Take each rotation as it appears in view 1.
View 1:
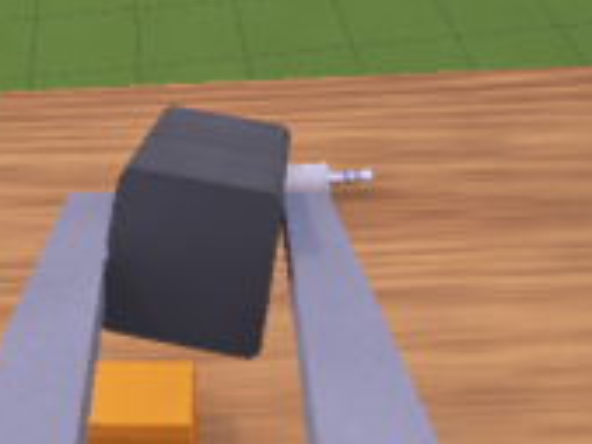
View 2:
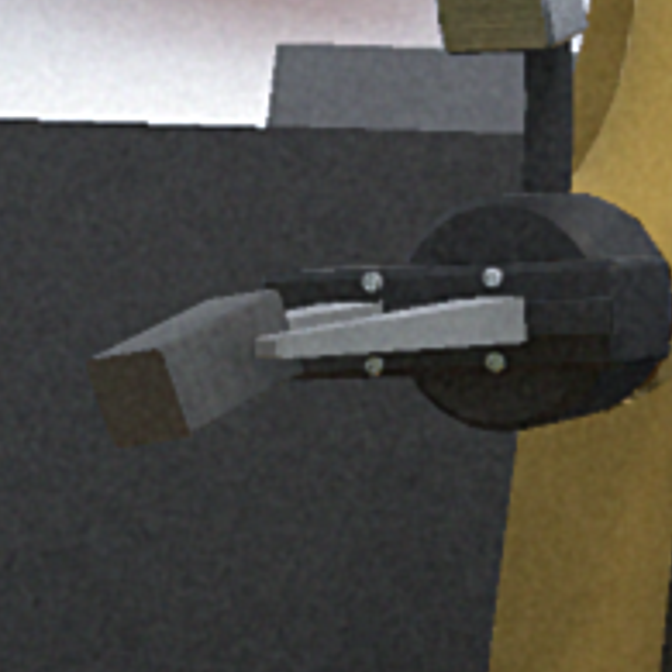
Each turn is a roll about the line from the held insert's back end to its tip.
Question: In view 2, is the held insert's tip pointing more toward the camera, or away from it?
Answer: toward
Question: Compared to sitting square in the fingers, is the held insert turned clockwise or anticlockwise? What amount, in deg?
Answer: 8 degrees clockwise
